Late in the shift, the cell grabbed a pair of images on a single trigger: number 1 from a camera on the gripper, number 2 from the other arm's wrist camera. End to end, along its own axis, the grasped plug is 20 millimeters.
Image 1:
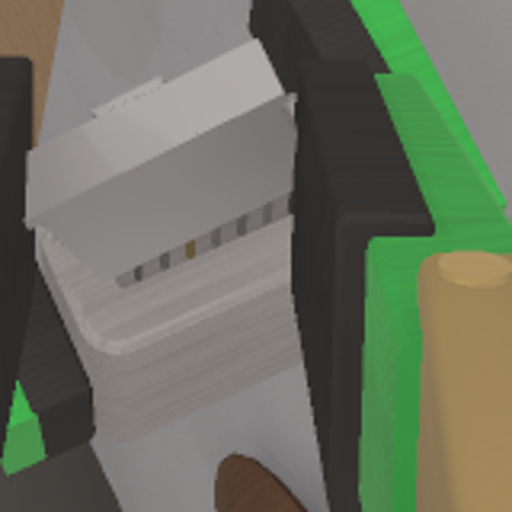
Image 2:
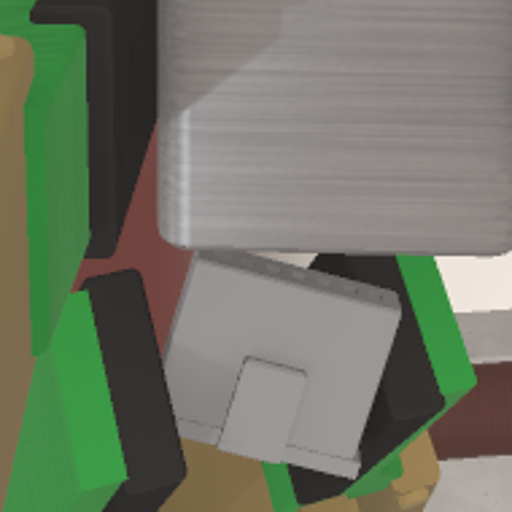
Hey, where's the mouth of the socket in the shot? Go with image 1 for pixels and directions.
[217, 215]
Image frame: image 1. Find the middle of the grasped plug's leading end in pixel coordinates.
[202, 206]
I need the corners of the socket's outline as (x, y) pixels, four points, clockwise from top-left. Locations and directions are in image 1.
[95, 237], [311, 143], [339, 193], [120, 290]
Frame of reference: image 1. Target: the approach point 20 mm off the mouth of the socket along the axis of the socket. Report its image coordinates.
[223, 134]
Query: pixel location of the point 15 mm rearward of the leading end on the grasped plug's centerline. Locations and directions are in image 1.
[157, 151]
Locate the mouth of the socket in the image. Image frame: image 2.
[323, 216]
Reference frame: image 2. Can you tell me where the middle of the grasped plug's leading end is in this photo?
[299, 275]
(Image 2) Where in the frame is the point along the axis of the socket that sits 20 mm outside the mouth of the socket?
[319, 378]
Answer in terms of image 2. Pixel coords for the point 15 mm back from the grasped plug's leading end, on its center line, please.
[260, 396]
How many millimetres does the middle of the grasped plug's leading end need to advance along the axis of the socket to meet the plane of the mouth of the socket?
7.9 mm
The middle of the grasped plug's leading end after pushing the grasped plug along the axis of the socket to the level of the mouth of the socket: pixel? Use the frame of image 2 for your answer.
[301, 210]
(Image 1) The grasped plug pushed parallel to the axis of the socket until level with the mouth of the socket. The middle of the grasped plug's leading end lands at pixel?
[201, 236]
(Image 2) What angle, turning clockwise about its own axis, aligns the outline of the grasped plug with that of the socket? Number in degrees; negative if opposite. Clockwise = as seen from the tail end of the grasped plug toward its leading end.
-4
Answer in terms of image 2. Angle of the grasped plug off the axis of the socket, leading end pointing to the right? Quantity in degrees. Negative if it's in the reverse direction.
16
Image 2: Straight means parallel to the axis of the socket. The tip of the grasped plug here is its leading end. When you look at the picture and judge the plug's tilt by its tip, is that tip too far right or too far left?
The tip is too far right.
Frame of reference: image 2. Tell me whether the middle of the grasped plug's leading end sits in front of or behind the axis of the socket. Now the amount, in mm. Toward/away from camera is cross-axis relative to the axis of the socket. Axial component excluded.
1.3 mm behind
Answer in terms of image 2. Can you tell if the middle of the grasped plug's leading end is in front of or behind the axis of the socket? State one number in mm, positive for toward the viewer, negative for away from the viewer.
-1.3
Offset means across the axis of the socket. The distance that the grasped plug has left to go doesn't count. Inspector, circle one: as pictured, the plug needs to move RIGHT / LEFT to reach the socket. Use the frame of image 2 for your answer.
Right
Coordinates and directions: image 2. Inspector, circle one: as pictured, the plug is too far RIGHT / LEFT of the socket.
Left
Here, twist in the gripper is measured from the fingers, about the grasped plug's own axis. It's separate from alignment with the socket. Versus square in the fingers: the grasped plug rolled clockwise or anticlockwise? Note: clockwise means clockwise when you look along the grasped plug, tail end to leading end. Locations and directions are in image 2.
anticlockwise
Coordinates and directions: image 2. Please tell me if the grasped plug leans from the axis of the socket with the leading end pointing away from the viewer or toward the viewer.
away
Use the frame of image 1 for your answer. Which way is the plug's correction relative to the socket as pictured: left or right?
Right
